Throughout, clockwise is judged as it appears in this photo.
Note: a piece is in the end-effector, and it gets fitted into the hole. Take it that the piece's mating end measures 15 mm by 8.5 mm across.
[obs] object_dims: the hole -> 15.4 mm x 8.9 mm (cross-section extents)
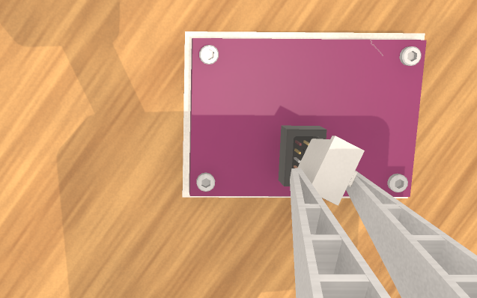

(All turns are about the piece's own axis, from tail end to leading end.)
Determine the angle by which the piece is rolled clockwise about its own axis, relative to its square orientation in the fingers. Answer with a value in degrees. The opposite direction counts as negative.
+26
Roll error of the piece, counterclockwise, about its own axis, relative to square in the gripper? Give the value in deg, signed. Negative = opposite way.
-26
